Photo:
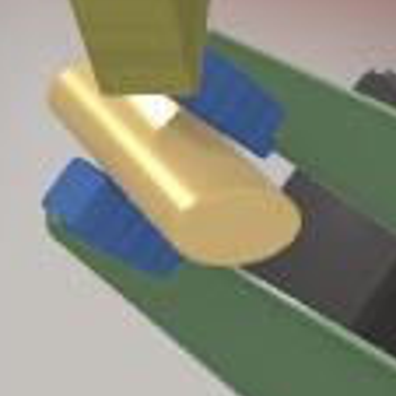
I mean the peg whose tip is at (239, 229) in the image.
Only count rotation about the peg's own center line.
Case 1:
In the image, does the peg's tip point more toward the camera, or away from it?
Toward

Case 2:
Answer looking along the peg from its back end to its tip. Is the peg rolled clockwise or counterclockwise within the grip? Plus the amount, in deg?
Clockwise, 30°
